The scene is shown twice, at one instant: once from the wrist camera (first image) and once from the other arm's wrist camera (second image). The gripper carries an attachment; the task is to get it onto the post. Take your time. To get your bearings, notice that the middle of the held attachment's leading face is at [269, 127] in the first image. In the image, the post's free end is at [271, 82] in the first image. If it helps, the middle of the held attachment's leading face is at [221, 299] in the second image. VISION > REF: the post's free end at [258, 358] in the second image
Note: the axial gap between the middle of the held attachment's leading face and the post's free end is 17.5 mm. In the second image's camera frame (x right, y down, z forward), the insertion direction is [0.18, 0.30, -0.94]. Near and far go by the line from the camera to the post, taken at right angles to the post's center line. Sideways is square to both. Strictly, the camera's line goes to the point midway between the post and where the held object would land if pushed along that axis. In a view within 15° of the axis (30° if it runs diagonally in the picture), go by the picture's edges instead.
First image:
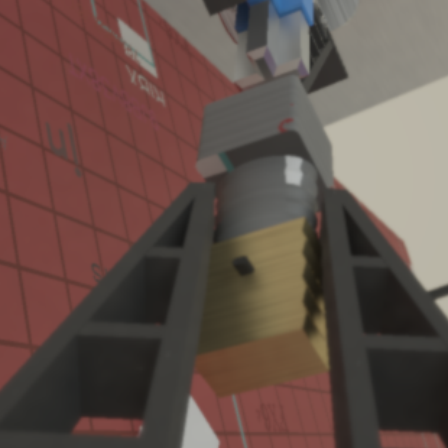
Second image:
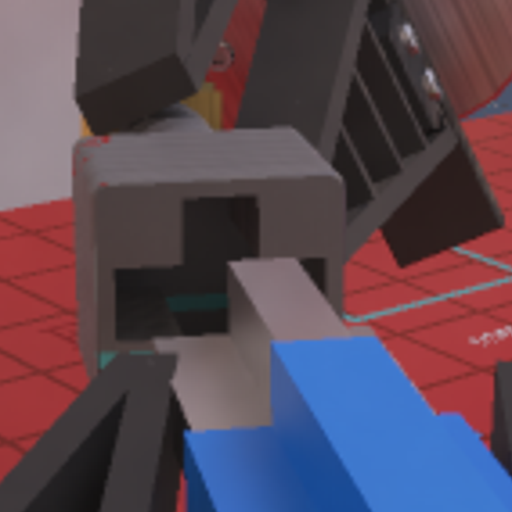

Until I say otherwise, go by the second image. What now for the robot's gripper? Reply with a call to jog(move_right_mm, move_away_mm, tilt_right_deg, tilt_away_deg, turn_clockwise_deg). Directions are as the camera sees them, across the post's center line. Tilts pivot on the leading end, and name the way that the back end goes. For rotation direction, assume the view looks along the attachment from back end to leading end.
jog(0.3, 0.0, 0, 0, 0)
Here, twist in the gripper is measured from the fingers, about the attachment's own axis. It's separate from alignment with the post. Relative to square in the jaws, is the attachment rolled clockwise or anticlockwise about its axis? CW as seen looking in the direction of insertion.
Anticlockwise
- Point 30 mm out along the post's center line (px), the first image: [267, 162]
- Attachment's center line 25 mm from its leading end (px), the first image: [265, 203]
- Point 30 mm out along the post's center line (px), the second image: [203, 261]
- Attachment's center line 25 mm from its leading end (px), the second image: [182, 230]
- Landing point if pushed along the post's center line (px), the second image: [255, 360]
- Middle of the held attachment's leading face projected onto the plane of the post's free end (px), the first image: [271, 83]
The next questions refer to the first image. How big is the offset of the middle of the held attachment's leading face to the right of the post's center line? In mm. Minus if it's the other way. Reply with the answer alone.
0
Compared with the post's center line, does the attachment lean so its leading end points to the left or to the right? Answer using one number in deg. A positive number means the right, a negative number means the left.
0
